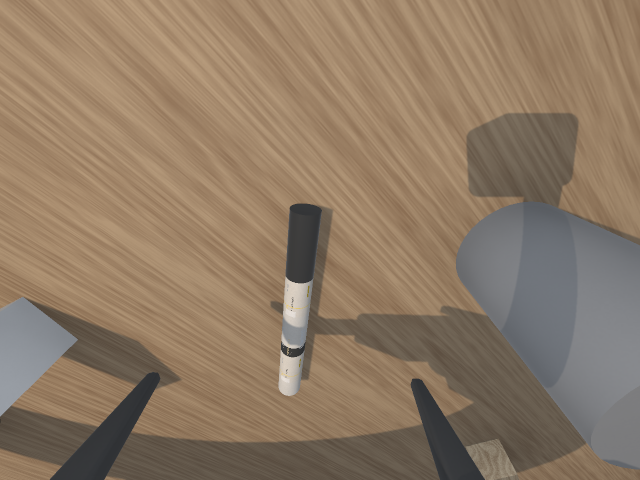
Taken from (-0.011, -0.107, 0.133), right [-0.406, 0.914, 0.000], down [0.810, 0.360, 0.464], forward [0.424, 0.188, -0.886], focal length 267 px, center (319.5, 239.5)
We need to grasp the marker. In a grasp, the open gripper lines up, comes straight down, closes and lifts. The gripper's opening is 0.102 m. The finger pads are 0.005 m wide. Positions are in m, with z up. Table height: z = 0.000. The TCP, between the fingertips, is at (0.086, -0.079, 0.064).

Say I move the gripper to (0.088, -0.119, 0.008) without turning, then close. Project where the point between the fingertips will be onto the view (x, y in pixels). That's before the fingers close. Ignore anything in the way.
(230, 270)

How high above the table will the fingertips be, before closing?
0.008 m

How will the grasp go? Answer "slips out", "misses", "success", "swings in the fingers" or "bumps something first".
success

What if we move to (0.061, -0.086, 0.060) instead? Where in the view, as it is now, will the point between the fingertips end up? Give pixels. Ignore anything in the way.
(294, 325)

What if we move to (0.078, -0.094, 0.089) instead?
(240, 425)

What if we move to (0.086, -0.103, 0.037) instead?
(245, 314)

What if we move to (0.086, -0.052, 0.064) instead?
(346, 395)
